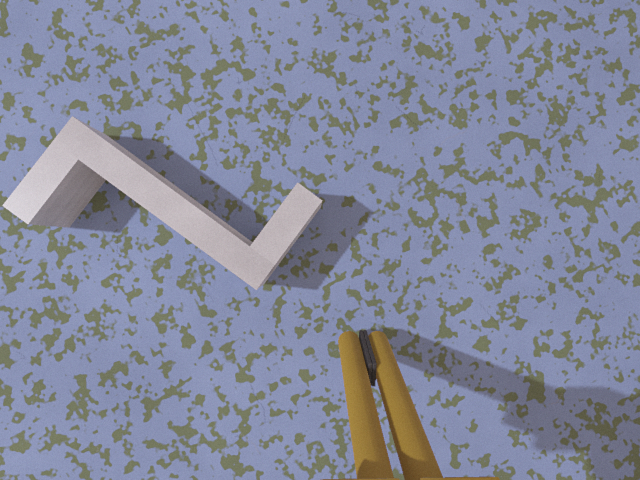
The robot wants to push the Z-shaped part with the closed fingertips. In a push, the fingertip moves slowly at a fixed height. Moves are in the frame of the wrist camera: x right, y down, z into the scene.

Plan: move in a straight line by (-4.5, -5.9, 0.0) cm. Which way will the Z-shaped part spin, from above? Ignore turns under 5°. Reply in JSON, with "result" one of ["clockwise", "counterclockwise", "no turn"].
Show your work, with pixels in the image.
The push goes from (362, 339) to (272, 221).
In the image, it goes mostly up.
The center of mass is at (175, 206).
The push's line passes right of the center of mass.
Pushing up, right of the center of mass, turns it counterclockwise.
Answer: {"result": "counterclockwise"}
